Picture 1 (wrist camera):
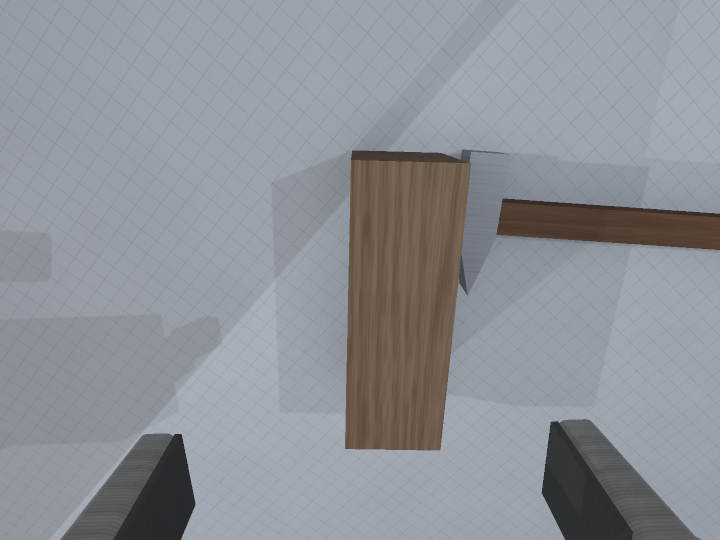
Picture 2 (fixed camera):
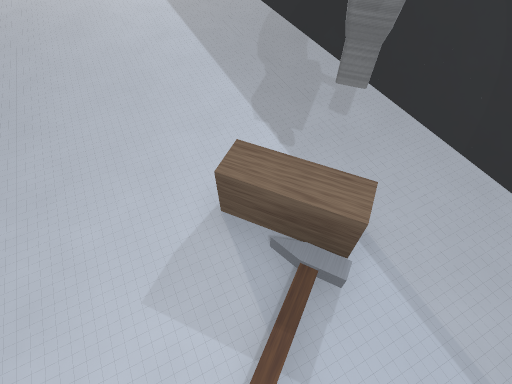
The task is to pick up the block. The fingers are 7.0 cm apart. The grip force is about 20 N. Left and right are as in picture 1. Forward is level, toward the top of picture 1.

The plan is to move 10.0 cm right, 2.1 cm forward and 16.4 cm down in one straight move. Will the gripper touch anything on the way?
Yes.

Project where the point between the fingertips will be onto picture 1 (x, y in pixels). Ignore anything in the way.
(545, 206)

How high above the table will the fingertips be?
2.2 cm
